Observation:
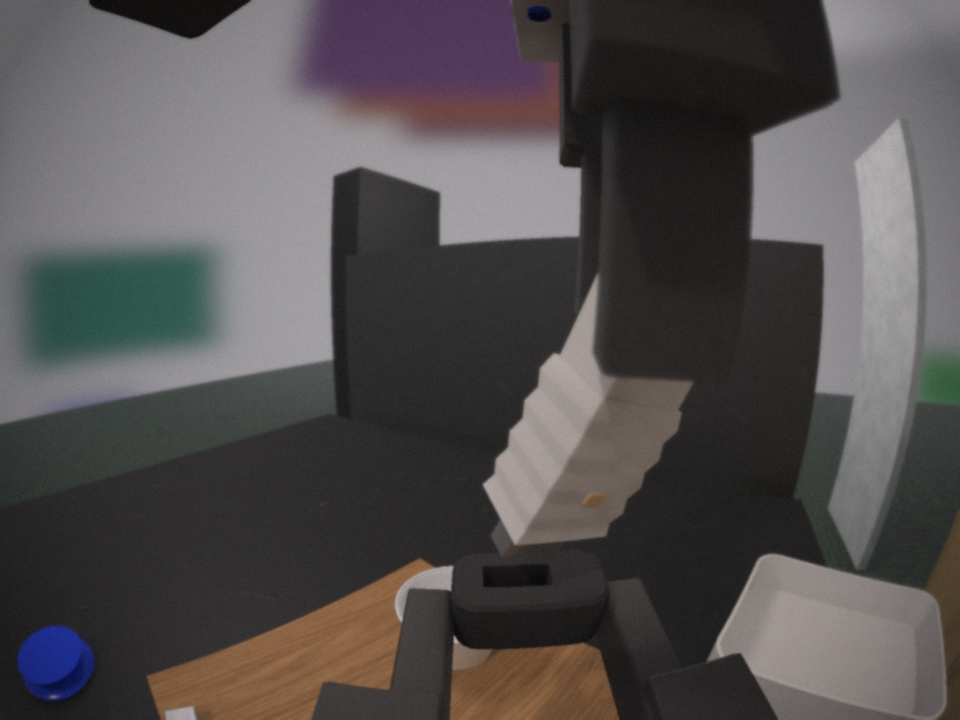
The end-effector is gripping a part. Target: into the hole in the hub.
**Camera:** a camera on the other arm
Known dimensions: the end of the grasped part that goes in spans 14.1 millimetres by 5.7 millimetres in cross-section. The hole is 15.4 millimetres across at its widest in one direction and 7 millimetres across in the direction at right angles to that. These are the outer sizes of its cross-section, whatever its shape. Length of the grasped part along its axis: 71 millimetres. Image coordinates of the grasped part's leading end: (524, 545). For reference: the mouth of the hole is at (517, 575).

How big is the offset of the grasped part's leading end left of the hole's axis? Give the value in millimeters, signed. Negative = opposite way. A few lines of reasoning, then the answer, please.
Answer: Tip at (524, 545), hole at (517, 575)
Gap along the axis ≈ 12.6 mm
Pushed straight in, it lands at (521, 586)
Its miss has a component of 4.8 px right
Scale that way ≈ 4.48 px/mm
Offset = 4.8 / 4.48 = 1.1 mm
So: -1.1
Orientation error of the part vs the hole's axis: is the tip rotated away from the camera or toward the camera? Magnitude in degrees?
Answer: Away, 2 deg
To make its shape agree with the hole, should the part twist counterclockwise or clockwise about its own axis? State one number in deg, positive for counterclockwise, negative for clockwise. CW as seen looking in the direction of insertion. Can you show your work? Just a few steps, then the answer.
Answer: Across its tip, its midline runs from (519, 535) to (530, 555)
Matched to the hole, that would run from (523, 536) to (525, 554)
So it's rolled about 22° counterclockwise
So: -22
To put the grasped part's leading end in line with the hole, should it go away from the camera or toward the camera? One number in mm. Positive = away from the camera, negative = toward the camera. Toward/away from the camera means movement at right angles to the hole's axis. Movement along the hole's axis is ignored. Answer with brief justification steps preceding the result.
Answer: Tip at (524, 545), hole at (517, 575)
Gap along the axis ≈ 12.6 mm
Pushed straight in, it lands at (521, 586)
Its miss has a component of 10.5 px toward the camera
Scale that way ≈ 3.1 px/mm
Offset = 10.5 / 3.1 = 3.4 mm
So: 3.4
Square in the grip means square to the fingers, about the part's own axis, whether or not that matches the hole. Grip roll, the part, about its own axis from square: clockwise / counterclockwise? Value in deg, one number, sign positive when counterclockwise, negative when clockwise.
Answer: 30
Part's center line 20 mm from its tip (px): (571, 471)
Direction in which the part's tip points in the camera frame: [-0.36, 0.87, 0.32]
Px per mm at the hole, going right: 4.4
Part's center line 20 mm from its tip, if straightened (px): (530, 461)
